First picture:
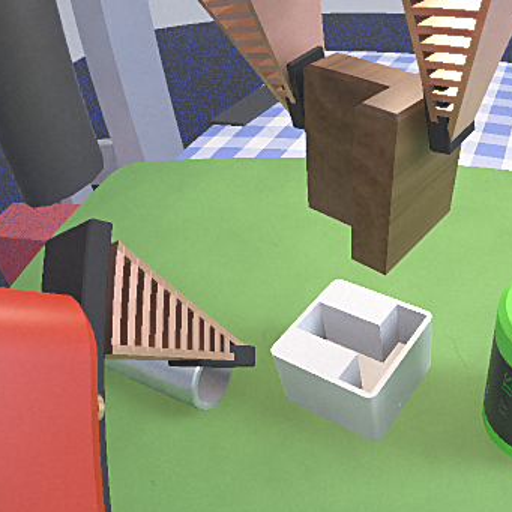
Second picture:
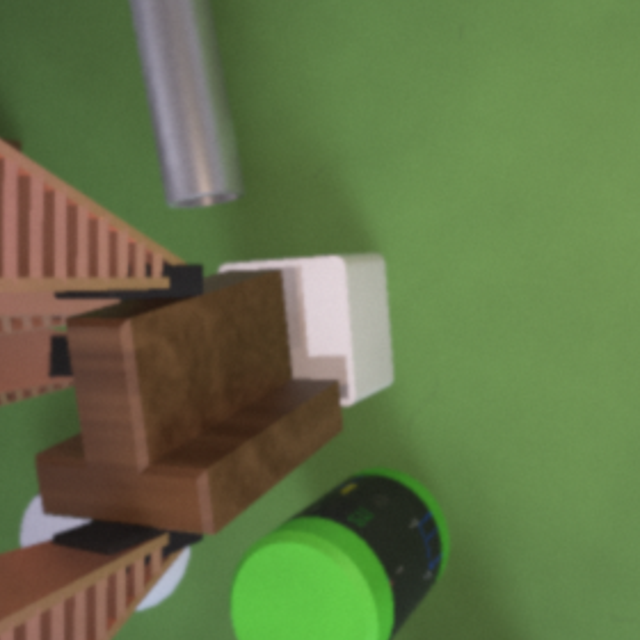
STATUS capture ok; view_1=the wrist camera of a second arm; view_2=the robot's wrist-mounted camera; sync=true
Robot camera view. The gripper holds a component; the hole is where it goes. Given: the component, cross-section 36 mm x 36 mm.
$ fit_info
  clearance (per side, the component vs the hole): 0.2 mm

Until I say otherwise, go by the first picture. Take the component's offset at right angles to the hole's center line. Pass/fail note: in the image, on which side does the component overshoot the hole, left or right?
Right

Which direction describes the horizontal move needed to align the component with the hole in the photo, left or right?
Left
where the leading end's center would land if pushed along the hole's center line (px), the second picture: [337, 327]
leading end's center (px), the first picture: [368, 220]

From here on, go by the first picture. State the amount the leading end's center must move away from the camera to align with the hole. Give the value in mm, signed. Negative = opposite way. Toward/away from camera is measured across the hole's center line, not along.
-13.8
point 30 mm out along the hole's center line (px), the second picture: [216, 350]
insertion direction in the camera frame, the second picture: [0.33, -0.04, 0.94]

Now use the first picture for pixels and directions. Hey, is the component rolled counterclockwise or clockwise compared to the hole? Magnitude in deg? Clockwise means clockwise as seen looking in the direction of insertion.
clockwise, 3°

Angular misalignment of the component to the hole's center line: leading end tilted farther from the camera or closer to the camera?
farther

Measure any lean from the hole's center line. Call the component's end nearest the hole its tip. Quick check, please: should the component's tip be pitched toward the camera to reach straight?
Yes
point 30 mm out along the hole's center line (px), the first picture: [342, 261]
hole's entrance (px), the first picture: [352, 332]
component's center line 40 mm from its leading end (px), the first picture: [374, 101]
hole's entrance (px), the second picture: [284, 333]
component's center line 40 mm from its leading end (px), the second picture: [141, 408]
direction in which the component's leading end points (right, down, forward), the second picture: [0.32, -0.15, 0.94]
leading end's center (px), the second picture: [267, 346]
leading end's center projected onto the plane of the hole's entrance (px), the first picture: [375, 300]
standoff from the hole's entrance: 33.5 mm

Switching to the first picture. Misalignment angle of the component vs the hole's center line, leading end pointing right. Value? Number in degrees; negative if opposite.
-5

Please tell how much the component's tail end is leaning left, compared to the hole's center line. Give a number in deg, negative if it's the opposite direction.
-5
